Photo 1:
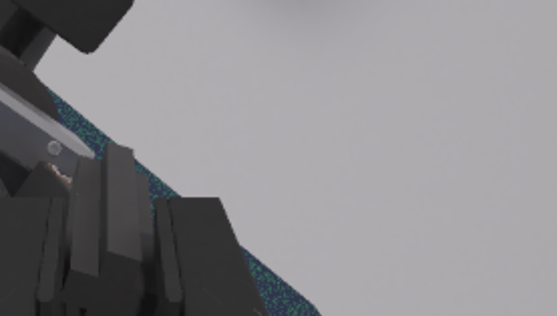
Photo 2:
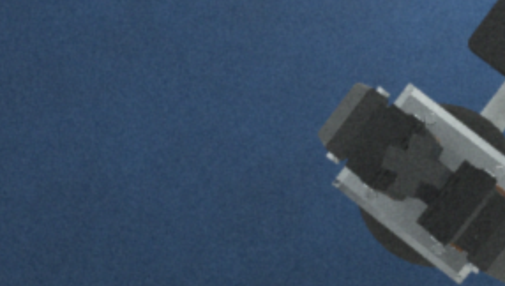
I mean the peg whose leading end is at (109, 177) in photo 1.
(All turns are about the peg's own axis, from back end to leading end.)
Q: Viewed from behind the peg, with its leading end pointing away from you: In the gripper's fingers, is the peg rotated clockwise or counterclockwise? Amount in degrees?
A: Clockwise, 18°
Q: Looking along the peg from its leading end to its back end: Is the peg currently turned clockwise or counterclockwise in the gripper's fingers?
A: Counterclockwise
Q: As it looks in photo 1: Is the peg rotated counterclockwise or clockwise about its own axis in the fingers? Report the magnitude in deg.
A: Clockwise, 18°
